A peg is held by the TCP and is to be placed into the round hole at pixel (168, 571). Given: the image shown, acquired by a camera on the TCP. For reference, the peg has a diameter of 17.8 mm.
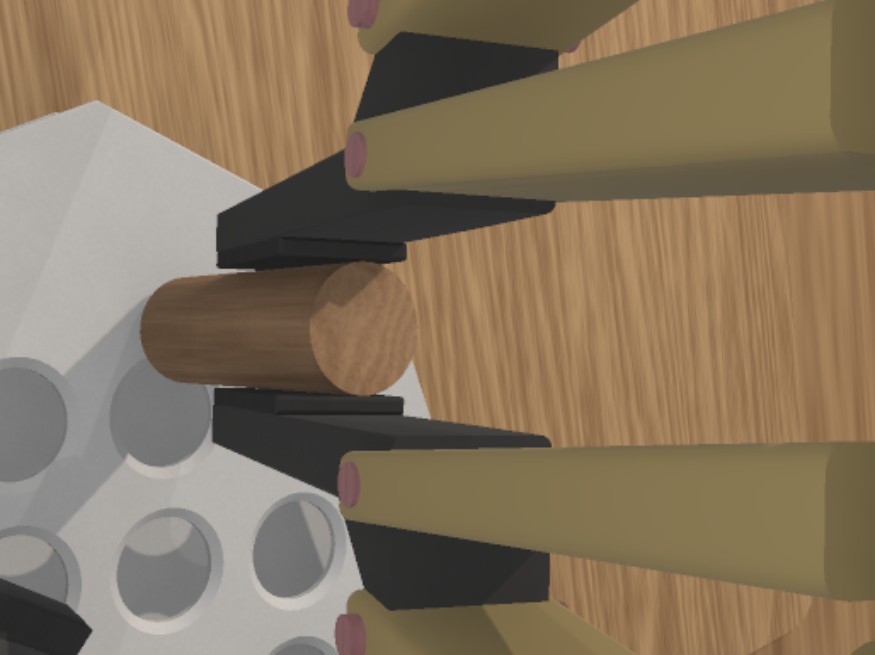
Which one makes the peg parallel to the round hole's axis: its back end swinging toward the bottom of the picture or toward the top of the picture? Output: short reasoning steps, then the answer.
Tip at [188, 330]
30 mm back along its center line: [284, 329]
If it were straight, that would be at [285, 338]
The difference has a component of 8.5 px toward the top of the picture
At about 6.76 px/mm, that's 8.5 / 6.76 = 1.3 mm
Its back end leans asin(1.3 / 30) = 2° that way, so its tip points toward the bottom of the picture
Final answer: Down

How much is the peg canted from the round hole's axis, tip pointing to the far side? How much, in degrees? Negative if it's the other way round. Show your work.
If it were straight, the peg would be seen about 29° from end-on
It's seen about 28° from end-on
Its back end leans 29 - 28 = 1° to the near side, so its tip points to the far side
Final answer: 1

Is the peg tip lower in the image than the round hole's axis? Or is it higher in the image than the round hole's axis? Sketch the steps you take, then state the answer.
Tip at [188, 330], round hole at [168, 571]
Gap along the axis ≈ 2.2 mm
Pushed straight in, it lands at [181, 329]
Its miss has a component of 236.5 px toward the top of the picture
Scale that way ≈ 5.92 px/mm
Offset = 236.5 / 5.92 = 39.9 mm
Final answer: Higher

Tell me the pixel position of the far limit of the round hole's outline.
[212, 580]

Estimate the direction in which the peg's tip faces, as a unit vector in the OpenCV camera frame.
[-0.55, 0.00, 0.84]

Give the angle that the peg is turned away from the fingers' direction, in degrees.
14°

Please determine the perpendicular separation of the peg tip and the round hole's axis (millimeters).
41.2 mm
